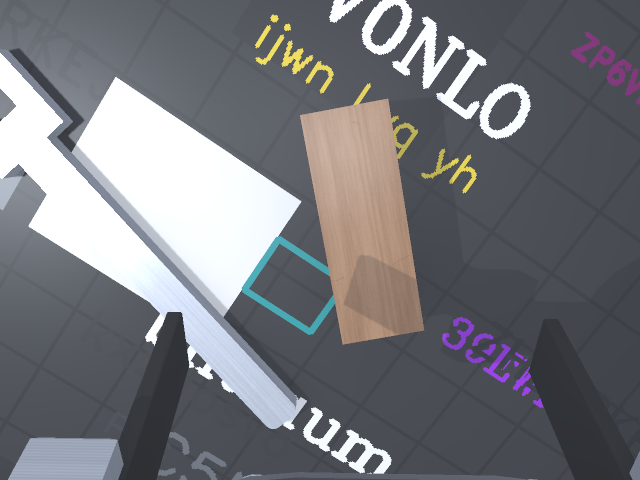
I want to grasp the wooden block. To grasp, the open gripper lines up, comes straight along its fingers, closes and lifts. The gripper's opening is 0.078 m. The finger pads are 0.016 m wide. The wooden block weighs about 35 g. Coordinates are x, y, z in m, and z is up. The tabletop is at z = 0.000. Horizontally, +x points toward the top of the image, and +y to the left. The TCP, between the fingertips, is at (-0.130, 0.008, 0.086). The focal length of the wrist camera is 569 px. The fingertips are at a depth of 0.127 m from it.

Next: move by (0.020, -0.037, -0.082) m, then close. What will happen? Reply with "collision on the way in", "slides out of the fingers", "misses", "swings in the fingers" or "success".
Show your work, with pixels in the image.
Open fingertips: (340, 200) and (558, 204)
Their height above the table: 0.004 m
Way in: a finger hits the wooden block at (333, 261).
Answer: collision on the way in
